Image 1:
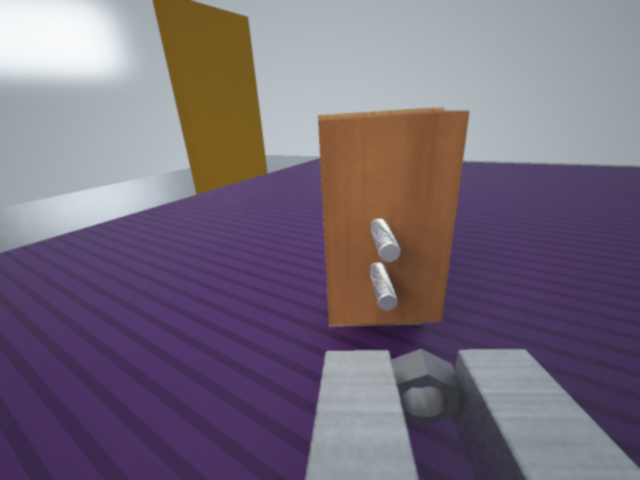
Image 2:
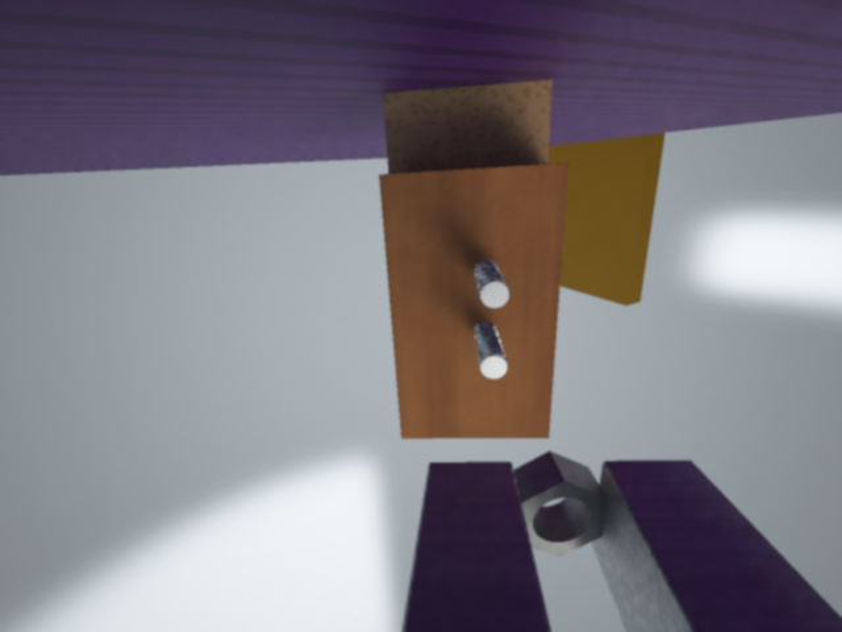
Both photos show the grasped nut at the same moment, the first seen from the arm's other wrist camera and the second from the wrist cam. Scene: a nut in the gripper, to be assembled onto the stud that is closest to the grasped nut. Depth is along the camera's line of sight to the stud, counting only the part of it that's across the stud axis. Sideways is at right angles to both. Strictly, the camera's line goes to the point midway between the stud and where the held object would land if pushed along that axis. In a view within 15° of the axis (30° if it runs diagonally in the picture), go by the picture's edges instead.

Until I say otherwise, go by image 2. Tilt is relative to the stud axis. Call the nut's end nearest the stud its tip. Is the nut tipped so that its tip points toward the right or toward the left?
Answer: Its tip points toward the left.
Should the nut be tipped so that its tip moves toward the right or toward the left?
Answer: Its tip should move toward the right.
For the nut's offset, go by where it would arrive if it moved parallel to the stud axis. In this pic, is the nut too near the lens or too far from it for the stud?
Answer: Too near
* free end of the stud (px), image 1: (389, 252)
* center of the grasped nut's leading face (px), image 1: (418, 373)
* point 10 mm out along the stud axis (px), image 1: (397, 271)
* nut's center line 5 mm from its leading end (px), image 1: (424, 401)
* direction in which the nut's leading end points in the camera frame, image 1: [0.14, -0.40, 0.90]
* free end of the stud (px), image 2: (494, 367)
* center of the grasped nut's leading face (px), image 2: (546, 486)
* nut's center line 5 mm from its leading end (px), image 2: (561, 520)
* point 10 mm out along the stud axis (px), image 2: (500, 392)
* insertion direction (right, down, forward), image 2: [0.07, -0.35, 0.94]
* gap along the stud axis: 37.2 mm
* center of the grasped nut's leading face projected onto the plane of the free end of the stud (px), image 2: (504, 352)
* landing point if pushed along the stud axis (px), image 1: (381, 264)
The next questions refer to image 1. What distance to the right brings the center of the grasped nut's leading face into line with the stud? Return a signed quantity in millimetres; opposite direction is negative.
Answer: 3.1
